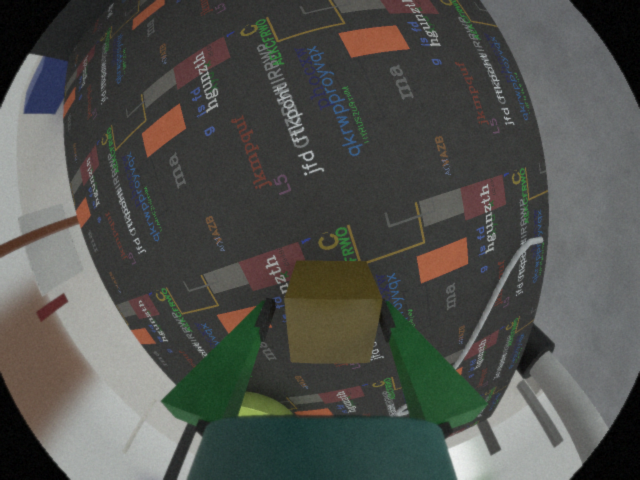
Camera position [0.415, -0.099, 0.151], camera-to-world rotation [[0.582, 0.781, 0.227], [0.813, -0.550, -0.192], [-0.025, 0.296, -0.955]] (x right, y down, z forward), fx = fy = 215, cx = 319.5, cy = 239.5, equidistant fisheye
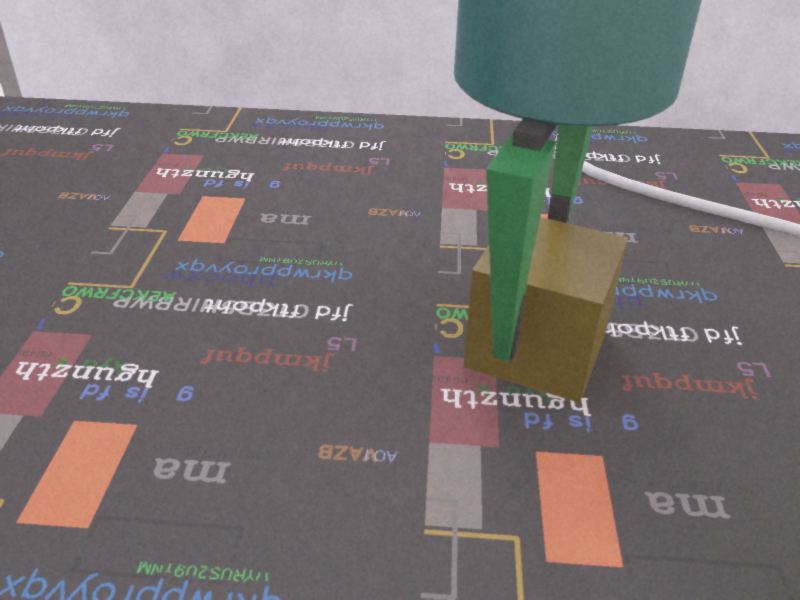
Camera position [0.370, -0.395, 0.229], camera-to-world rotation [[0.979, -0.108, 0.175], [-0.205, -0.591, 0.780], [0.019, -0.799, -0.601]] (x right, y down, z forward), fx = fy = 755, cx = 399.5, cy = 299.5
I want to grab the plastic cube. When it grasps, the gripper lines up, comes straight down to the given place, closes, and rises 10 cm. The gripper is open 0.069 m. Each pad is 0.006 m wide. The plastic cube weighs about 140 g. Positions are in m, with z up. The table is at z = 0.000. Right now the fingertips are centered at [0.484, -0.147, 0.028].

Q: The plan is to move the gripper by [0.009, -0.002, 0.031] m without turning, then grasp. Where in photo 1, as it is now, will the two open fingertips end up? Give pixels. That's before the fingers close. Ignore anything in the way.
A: [272, 342] and [388, 342]

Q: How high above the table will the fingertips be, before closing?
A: 0.060 m

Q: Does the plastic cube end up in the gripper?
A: No.

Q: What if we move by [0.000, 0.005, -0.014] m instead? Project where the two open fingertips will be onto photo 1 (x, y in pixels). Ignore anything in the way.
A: [284, 290] and [377, 290]
